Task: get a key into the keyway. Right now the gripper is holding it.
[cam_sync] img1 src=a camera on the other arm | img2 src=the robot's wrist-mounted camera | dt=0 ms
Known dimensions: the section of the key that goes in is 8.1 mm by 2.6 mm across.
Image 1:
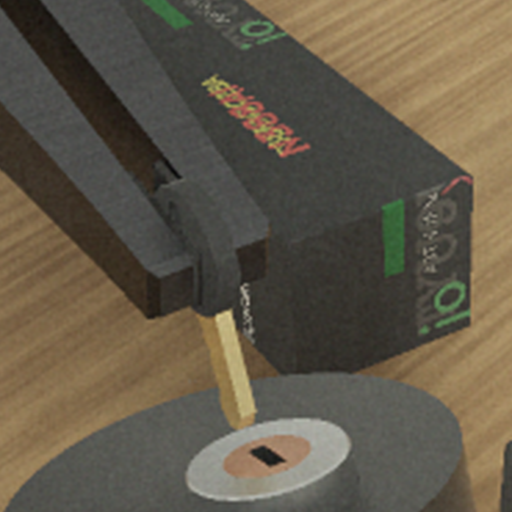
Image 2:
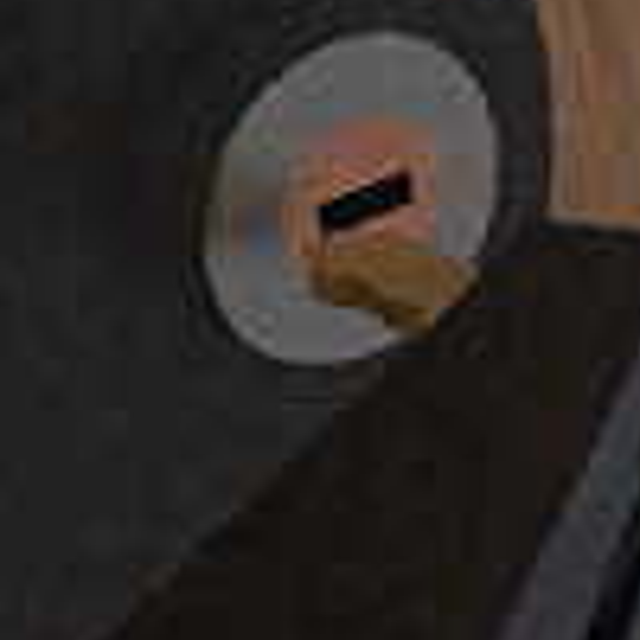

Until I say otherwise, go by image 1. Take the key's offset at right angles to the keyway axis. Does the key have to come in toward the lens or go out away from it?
in
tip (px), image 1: [241, 425]
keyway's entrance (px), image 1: [266, 456]
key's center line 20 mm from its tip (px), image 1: [211, 309]
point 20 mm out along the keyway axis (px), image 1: [237, 339]
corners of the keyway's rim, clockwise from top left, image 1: [246, 451], [263, 444], [287, 460], [270, 468]
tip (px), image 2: [320, 254]
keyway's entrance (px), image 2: [366, 203]
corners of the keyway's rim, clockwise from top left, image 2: [315, 205], [409, 168], [413, 202], [320, 241]
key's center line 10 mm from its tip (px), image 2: [415, 298]
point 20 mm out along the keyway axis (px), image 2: [556, 288]
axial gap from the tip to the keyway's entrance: 3.4 mm
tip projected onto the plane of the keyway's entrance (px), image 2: [289, 239]
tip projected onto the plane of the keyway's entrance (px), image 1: [246, 444]
